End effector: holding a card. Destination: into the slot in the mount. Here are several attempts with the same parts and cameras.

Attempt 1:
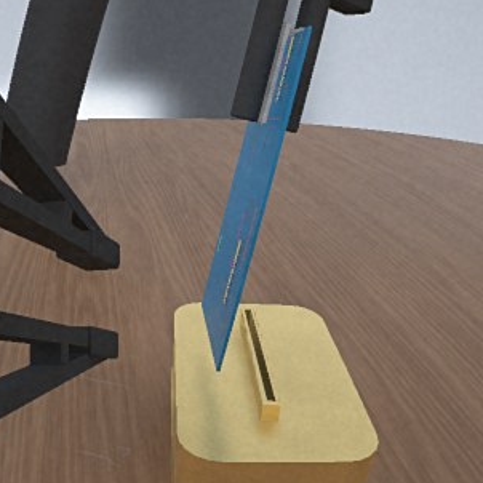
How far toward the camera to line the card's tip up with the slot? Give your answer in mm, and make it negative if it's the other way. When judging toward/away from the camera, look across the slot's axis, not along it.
-7
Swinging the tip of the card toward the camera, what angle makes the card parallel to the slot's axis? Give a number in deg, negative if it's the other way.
-9
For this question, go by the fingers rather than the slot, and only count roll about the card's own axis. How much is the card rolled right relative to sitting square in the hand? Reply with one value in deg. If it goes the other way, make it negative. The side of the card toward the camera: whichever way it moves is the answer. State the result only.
-17
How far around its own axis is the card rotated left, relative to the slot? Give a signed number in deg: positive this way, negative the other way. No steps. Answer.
0
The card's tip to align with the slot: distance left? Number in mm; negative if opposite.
-15
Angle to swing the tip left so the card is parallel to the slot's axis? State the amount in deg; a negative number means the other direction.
-10
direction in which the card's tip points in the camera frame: [-0.22, 0.89, 0.39]
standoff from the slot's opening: 8 mm

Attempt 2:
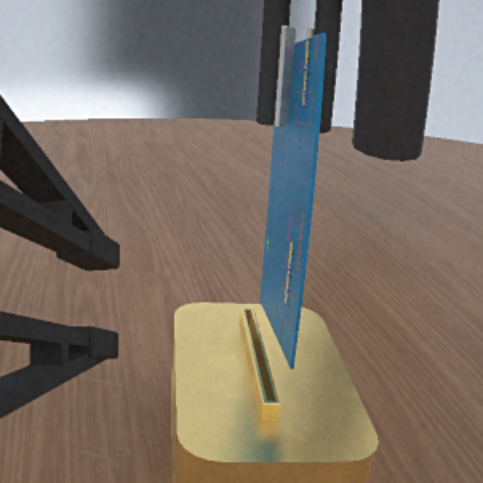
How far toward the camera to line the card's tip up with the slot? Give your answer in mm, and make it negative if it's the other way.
+3
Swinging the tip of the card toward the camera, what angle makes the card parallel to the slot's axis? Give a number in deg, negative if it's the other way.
-6
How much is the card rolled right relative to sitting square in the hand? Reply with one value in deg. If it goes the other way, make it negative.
+28
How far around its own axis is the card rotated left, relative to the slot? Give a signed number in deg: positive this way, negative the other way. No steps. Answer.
0
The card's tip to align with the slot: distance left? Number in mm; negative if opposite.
+4
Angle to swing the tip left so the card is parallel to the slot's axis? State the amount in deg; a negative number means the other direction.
+1
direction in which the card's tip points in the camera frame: [-0.04, 0.90, 0.44]
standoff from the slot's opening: 6 mm

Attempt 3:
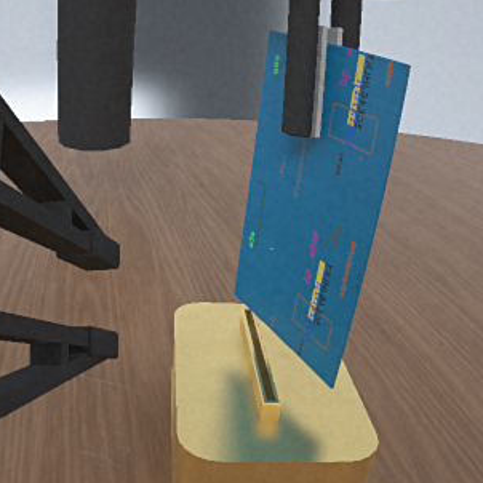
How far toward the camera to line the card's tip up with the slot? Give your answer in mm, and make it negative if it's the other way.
-1
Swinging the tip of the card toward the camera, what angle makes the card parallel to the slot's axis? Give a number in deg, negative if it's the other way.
+4
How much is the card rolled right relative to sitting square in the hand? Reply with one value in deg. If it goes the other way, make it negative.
+12
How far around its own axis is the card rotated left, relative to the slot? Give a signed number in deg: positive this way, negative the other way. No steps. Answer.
-25
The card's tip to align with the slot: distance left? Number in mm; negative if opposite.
+6
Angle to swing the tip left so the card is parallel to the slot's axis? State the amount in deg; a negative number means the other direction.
-3
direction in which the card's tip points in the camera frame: [-0.08, 0.81, 0.59]
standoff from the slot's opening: 6 mm
